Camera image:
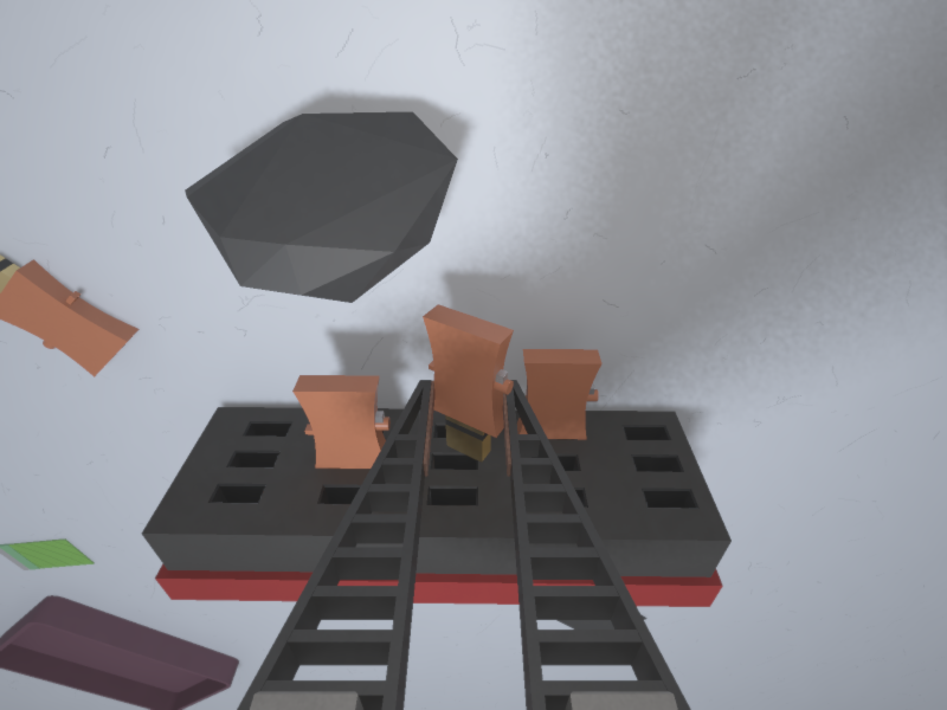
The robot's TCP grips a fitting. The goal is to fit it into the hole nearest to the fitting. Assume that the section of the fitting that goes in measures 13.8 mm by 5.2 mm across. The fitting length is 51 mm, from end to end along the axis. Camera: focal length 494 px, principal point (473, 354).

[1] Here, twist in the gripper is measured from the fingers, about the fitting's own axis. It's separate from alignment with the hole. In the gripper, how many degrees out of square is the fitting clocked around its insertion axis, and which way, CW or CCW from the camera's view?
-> 32° CW
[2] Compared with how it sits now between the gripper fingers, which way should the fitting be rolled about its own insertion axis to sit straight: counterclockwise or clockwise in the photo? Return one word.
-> counterclockwise
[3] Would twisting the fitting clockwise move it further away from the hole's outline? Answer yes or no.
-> Yes
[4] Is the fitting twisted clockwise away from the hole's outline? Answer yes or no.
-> Yes
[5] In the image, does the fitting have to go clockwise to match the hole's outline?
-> No.
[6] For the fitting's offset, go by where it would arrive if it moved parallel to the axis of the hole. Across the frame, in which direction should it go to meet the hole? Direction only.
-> left
